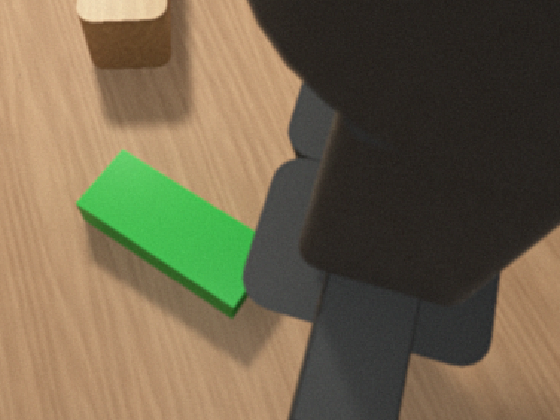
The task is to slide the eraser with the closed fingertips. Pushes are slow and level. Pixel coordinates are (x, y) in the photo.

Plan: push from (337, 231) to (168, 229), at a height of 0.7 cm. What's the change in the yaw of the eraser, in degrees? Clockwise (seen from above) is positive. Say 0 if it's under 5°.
28
